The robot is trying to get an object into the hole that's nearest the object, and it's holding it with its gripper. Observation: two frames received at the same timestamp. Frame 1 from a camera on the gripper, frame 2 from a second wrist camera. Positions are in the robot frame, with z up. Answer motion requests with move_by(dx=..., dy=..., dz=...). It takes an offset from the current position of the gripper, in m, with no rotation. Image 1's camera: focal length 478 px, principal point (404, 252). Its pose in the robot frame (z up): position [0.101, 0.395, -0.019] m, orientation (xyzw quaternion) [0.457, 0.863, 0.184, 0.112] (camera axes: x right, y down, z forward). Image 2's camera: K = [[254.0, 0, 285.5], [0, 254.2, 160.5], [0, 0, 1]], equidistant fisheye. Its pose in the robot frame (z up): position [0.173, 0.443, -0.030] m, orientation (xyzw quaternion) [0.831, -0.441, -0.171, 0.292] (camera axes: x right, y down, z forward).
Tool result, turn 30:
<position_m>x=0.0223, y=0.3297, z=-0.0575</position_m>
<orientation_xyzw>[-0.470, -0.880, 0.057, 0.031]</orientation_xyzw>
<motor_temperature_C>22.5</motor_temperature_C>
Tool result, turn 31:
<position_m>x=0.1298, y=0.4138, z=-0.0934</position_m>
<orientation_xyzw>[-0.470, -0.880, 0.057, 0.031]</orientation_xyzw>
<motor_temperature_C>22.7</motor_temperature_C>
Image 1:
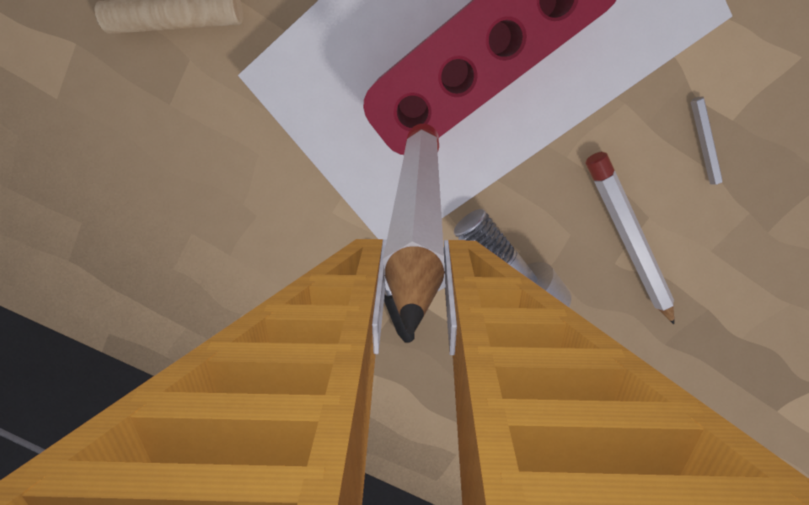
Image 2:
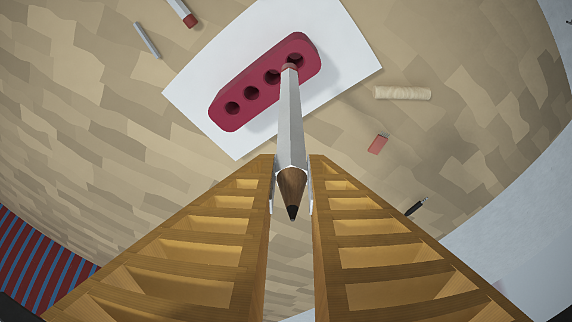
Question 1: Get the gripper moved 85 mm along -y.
move_by(dx=0.0000, dy=-0.0850, dz=0.0000)
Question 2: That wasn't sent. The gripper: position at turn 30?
x=0.0223, y=0.3297, z=-0.0575
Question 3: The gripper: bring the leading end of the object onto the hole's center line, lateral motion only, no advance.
move_by(dx=-0.0012, dy=-0.0056, dz=0.0000)
